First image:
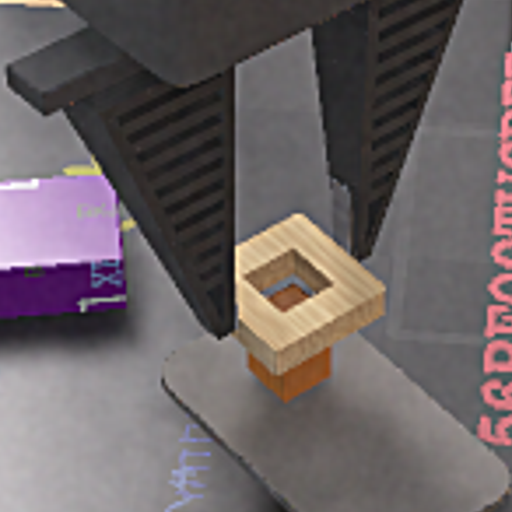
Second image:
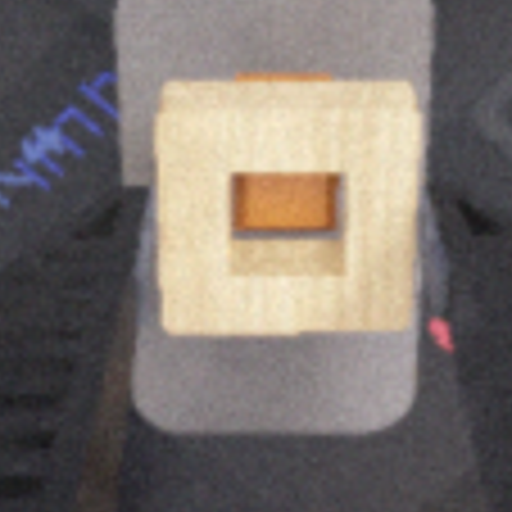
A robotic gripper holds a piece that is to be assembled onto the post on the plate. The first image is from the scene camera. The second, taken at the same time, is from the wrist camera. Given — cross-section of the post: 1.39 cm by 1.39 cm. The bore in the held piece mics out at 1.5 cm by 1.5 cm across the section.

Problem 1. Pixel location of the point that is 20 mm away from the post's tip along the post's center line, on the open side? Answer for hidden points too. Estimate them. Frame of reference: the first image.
(288, 243)
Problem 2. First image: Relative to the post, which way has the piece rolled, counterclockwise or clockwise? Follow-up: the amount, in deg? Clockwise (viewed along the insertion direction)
0°
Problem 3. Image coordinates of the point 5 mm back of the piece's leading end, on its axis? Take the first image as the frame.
(288, 290)
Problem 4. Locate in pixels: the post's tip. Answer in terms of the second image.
(286, 192)
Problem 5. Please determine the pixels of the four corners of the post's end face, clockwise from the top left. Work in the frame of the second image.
(246, 157), (326, 157), (325, 226), (246, 227)
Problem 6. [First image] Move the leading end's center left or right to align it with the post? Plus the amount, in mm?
right, 0.2 mm
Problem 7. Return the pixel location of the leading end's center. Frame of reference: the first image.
(288, 306)
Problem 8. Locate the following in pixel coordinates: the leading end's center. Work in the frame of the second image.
(286, 191)
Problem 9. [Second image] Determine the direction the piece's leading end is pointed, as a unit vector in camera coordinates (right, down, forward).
[-0.01, -0.34, 0.94]
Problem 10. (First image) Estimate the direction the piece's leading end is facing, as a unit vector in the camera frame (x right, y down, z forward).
[-0.01, 0.68, 0.73]
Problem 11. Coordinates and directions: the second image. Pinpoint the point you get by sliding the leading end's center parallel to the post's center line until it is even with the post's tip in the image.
(286, 190)
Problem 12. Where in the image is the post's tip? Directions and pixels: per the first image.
(289, 307)
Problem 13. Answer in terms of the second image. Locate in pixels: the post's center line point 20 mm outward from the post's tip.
(290, 281)
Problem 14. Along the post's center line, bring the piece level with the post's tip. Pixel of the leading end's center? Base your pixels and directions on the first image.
(288, 306)
